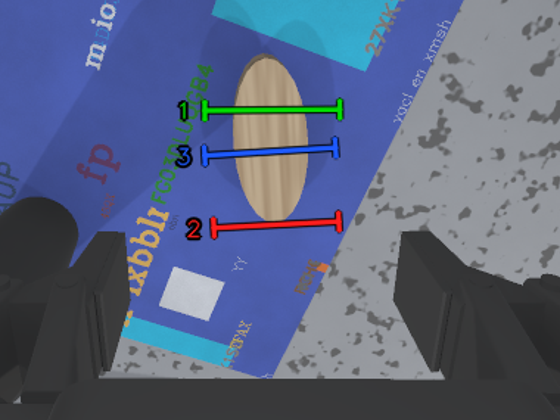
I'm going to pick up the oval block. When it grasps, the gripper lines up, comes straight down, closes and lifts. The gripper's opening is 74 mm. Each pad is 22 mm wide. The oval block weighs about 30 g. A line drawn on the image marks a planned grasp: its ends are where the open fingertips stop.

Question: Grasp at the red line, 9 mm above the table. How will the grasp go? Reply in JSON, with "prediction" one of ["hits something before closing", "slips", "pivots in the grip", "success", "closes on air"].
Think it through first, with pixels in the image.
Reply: Open fingertips: (213, 227) and (338, 221)
Way in: clear.
The fingers overlap it by 8 mm from their tips.
They meet a corner or a slope.
That's too steep for friction to hold.
Answer: {"prediction": "slips"}
